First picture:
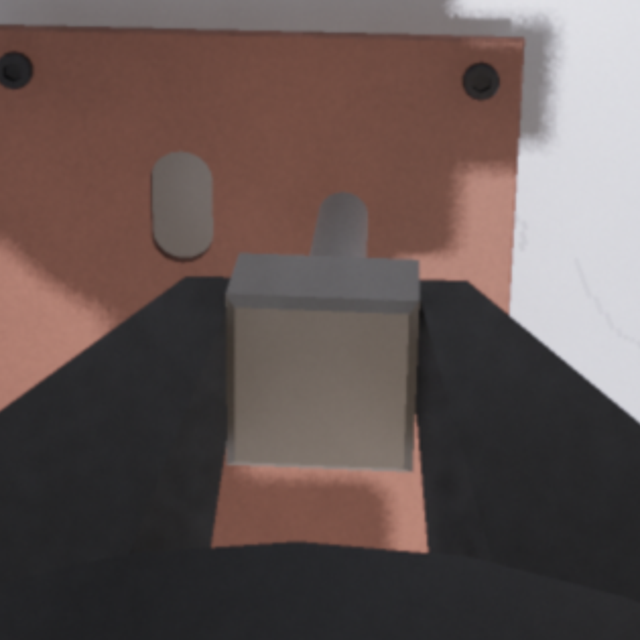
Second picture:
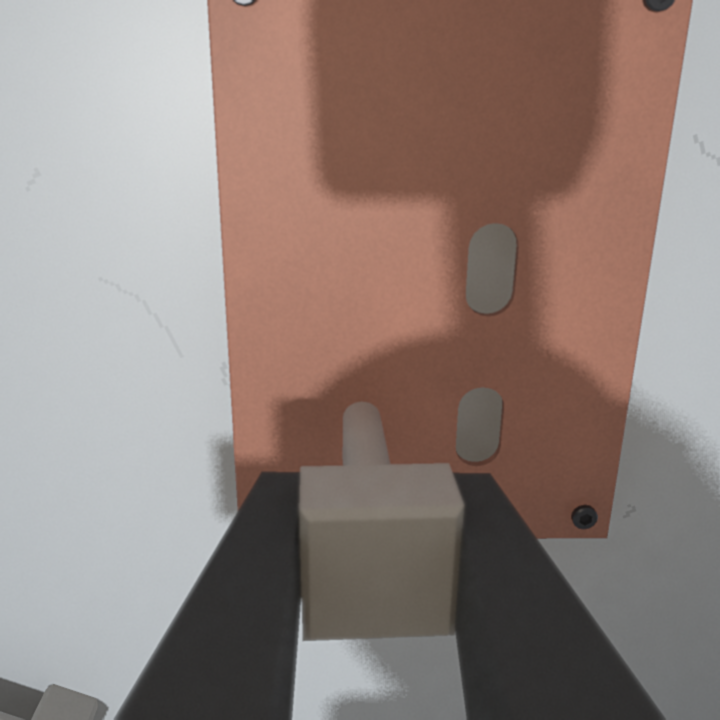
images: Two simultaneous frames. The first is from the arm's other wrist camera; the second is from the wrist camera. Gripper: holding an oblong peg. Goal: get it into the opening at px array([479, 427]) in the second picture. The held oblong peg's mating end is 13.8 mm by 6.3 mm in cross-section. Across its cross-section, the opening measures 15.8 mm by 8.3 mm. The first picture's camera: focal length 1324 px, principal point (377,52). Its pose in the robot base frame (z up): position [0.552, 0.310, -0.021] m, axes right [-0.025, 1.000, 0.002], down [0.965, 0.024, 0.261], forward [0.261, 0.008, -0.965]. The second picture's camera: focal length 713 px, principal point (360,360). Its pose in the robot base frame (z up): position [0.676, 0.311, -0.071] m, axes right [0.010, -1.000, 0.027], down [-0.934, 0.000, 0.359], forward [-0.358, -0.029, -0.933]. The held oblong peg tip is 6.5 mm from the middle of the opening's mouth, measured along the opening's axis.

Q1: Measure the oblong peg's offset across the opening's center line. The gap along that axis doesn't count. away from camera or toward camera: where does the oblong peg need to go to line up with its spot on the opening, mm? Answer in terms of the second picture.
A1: away from camera, 6.7 mm
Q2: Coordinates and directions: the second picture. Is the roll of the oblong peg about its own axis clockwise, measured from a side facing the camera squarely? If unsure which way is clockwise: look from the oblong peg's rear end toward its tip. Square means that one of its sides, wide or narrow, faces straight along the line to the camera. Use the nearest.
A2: Yes
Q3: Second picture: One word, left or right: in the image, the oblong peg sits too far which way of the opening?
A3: left
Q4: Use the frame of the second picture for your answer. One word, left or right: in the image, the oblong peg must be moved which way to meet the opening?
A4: right
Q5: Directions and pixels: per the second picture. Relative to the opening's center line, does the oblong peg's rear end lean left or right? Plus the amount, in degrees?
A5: Right, 2°
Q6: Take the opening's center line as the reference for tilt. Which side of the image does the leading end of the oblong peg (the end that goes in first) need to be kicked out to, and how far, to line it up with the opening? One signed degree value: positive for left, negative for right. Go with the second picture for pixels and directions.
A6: -2°
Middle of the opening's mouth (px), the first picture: (181,207)
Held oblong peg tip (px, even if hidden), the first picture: (342,241)
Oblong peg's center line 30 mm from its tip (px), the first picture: (325,353)
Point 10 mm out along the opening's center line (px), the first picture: (170,237)
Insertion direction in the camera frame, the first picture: [0.00, -0.26, 0.97]
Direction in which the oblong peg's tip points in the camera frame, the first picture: [0.03, -0.26, 0.96]
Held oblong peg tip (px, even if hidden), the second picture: (361,437)
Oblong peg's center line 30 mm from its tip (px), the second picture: (376,542)
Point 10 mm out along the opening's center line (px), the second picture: (490,454)
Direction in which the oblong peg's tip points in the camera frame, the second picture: [-0.06, -0.36, 0.93]
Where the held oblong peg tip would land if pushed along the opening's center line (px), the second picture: (360,420)
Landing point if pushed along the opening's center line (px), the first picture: (343,221)
